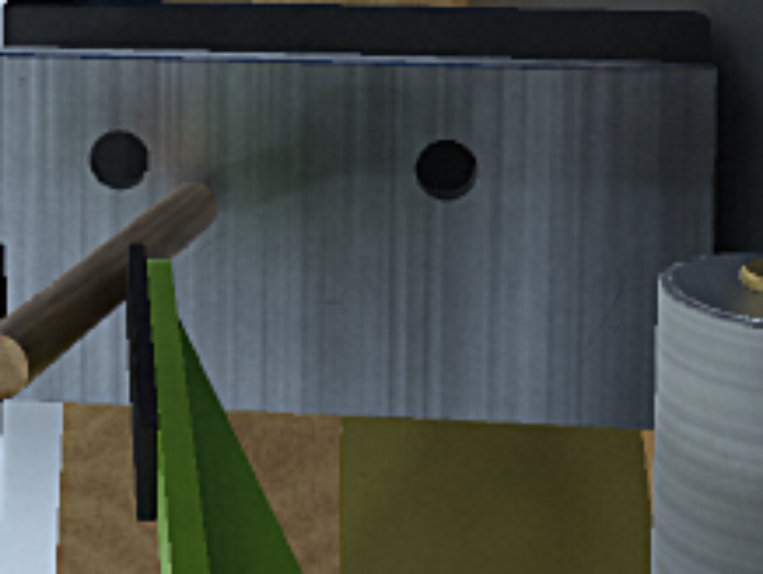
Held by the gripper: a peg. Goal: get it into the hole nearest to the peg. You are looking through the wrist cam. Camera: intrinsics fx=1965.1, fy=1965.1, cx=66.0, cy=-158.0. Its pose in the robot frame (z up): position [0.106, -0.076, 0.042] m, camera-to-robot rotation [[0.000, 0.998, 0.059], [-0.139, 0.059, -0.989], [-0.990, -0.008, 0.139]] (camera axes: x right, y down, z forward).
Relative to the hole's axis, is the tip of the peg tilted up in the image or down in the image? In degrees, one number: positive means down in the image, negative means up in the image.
0
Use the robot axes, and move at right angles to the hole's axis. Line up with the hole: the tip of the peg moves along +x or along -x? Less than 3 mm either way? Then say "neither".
-x
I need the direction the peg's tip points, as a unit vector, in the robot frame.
[0.00, -0.98, -0.21]
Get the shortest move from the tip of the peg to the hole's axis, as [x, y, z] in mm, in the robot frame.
[-3.8, 0.0, 8.6]
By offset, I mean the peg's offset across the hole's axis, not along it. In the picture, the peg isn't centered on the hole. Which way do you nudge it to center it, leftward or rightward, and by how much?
Leftward, 8.6 mm
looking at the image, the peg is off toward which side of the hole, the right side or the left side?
the right side
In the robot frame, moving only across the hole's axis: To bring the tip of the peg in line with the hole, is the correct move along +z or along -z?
+z
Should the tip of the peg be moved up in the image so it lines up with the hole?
yes
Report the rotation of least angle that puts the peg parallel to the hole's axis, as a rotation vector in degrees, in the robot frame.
[-12, 0, 0]
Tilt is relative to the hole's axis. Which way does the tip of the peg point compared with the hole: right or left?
Right
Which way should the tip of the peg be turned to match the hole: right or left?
Left
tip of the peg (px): [193, 207]
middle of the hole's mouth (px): [119, 160]
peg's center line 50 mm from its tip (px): [28, 341]
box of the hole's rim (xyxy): [89, 130, 149, 189]
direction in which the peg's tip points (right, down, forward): [0.34, -0.05, 0.94]
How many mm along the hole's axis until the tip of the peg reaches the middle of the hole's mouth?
Unclear from nearly end-on: about 0 to 14 mm. A look from the side would help.
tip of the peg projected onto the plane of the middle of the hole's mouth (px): [197, 197]
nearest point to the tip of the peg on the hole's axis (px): [114, 169]
